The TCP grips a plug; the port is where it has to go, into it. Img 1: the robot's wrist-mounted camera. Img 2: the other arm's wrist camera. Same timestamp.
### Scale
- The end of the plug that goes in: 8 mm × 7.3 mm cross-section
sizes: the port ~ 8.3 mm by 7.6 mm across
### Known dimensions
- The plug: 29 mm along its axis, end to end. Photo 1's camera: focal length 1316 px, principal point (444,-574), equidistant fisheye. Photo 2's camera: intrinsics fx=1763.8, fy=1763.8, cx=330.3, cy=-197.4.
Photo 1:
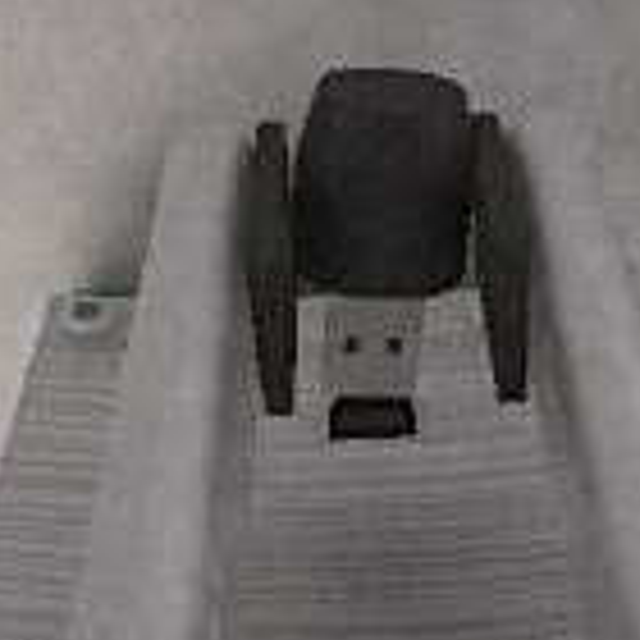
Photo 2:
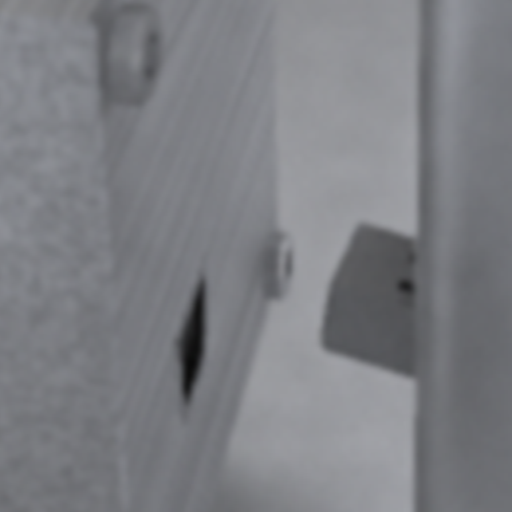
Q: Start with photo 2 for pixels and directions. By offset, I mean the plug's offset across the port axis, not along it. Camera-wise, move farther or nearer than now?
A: Farther
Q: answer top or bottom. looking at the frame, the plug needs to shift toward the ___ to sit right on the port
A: bottom
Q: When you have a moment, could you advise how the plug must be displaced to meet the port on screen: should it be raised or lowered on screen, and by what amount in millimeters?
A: Lowered, 5.2 mm
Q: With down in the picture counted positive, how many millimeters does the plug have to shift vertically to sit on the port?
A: 5.2 mm
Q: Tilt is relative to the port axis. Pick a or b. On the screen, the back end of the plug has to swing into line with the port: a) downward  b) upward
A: b
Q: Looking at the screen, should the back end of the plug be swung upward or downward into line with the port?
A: upward
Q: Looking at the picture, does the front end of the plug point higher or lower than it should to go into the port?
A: higher
